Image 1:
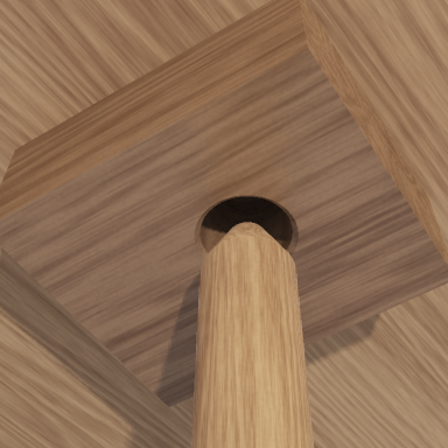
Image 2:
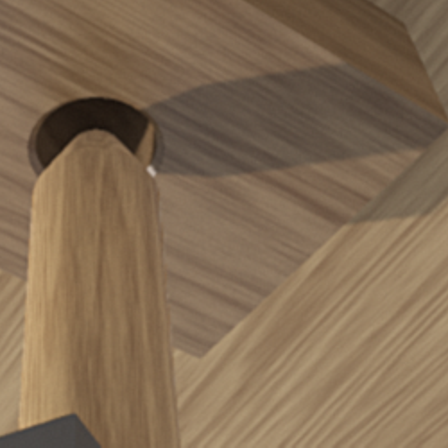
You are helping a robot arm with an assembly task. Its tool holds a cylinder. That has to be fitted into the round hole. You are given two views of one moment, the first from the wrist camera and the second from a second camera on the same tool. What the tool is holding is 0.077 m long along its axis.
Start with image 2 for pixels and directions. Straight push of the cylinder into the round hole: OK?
Yes. It's lined up and straight, so slide it straight in.
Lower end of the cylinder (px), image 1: (247, 237)
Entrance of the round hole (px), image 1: (246, 237)
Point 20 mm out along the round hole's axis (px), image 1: (248, 303)
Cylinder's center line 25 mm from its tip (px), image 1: (249, 322)
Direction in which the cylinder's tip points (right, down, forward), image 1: [-0.03, -0.54, 0.84]
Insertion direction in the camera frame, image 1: [-0.03, -0.54, 0.84]
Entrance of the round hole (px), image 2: (96, 150)
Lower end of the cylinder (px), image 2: (95, 150)
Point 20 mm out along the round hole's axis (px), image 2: (97, 238)
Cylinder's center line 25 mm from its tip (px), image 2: (96, 264)
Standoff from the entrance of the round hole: 0.1 mm
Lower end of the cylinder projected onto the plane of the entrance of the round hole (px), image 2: (95, 149)
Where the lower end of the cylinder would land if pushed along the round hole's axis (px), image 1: (247, 237)
